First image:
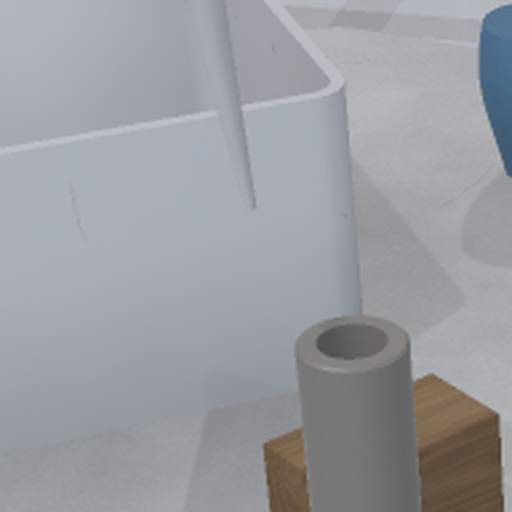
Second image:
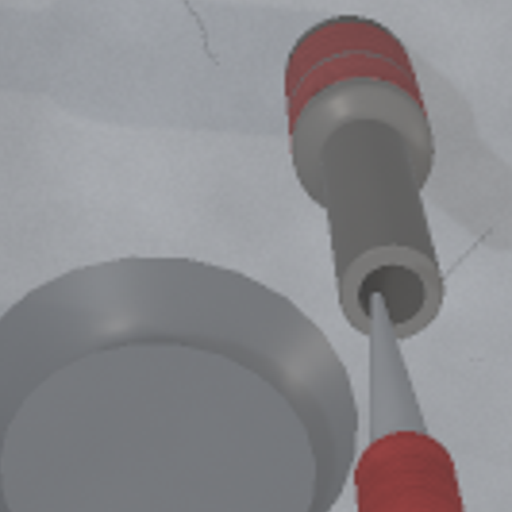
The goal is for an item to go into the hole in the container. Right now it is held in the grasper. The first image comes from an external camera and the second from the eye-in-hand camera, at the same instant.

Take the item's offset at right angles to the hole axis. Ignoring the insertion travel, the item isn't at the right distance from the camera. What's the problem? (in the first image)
It's too close to the camera.
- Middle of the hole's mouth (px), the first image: (352, 341)
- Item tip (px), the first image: (251, 207)
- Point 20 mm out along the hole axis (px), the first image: (340, 199)
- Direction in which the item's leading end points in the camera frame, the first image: [0.10, 0.77, 0.64]
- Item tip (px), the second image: (376, 297)
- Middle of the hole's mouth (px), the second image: (391, 295)
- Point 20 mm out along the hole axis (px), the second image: (406, 366)
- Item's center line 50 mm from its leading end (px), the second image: (407, 490)
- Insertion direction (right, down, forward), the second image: [-0.13, -0.58, 0.80]
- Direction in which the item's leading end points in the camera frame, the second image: [-0.11, -0.50, 0.86]
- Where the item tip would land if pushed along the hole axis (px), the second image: (363, 226)
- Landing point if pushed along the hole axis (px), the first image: (266, 356)

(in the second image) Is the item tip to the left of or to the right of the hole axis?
Left
